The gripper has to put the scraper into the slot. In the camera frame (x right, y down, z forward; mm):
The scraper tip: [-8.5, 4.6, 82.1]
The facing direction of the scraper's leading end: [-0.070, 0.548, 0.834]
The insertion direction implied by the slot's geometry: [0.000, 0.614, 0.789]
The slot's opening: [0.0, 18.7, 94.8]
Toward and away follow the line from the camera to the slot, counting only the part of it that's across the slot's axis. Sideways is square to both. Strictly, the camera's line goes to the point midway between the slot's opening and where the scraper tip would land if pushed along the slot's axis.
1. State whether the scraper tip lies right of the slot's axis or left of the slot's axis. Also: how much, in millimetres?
Left, 8.1 mm
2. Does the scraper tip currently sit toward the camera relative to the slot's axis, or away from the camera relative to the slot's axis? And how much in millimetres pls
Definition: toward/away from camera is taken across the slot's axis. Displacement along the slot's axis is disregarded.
Away, 4.1 mm
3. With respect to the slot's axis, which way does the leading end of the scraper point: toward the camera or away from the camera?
Away
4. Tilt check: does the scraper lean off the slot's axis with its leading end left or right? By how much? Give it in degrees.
Left, 4°
